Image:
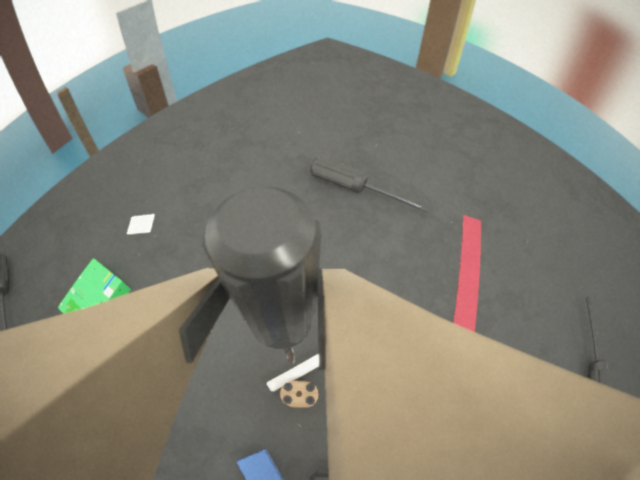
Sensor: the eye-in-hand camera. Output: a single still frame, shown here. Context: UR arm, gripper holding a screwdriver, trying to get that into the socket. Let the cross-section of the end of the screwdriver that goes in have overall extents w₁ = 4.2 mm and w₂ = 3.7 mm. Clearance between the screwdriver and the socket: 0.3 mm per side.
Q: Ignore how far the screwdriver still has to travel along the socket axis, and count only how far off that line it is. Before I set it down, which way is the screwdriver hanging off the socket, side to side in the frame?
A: Left
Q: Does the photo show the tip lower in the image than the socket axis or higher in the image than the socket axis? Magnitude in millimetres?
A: Higher, 14.8 mm
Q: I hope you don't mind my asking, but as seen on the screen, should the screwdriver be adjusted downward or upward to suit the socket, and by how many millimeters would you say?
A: Downward, 14.8 mm
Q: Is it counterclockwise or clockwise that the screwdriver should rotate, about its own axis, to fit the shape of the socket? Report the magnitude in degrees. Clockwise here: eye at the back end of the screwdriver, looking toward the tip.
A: Unclear from this view: probably between 31° clockwise and 9° counterclockwise. I'd look again from closer, or from another side.
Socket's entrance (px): [298, 393]
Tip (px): [291, 361]
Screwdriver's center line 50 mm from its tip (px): [285, 337]
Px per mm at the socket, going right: 1.5
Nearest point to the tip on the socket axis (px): [296, 386]
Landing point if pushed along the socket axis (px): [295, 373]
